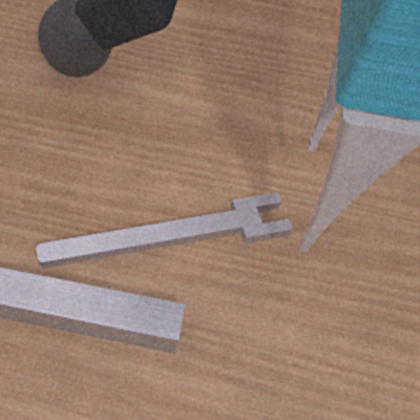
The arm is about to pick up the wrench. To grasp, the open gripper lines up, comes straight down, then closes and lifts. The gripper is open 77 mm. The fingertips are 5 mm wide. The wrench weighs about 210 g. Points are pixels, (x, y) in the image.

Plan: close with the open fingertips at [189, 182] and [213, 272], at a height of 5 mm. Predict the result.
It's held firmly, and lifts cleanly.
